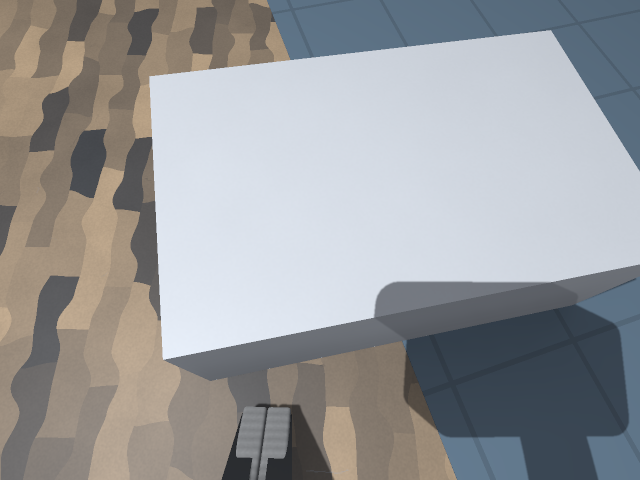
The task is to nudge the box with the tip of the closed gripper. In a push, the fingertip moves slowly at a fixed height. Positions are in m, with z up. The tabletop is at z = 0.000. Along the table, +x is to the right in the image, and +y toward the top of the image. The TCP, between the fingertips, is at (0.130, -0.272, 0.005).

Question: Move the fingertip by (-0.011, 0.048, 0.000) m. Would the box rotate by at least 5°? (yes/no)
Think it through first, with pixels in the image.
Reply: The push goes from (267, 415) to (242, 263).
In the image, it goes mostly up.
The center of mass is at (383, 203). Projected to the push's height, it's at (373, 228).
The push's line passes left of the center of mass.
Pushing up, left of the center of mass, turns it clockwise.
Answer: yes
